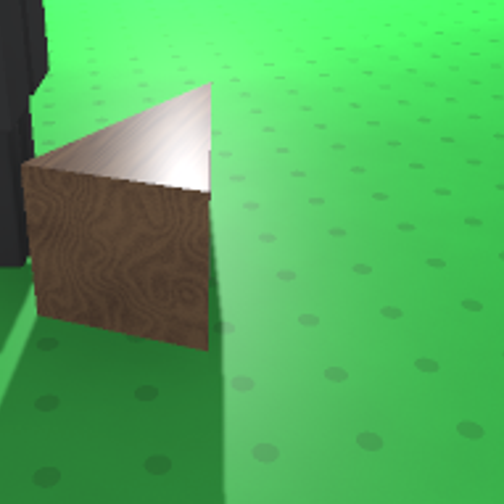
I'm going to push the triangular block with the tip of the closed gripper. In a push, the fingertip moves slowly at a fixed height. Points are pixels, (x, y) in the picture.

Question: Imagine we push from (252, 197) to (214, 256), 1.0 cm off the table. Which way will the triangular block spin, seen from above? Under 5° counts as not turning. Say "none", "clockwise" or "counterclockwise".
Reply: none
